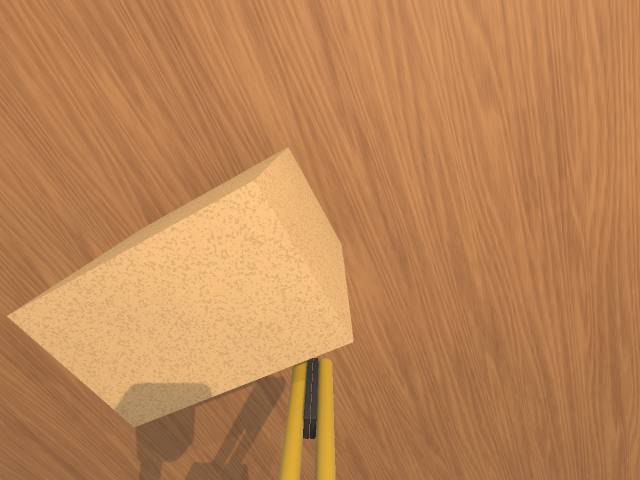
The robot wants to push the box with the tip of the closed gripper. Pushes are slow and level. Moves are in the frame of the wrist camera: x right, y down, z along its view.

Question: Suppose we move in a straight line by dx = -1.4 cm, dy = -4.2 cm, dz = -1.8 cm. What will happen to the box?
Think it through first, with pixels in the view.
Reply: The push goes from [312, 367] to [280, 288].
In the view, it goes mostly up.
The center of mass is at [220, 270]. Projected to the push's height, it's at [213, 281].
The push's line passes right of the center of mass.
Pushing up, right of the center of mass, turns it counterclockwise.
Answer: It slides, and turns counterclockwise by about 20° (seen from above).
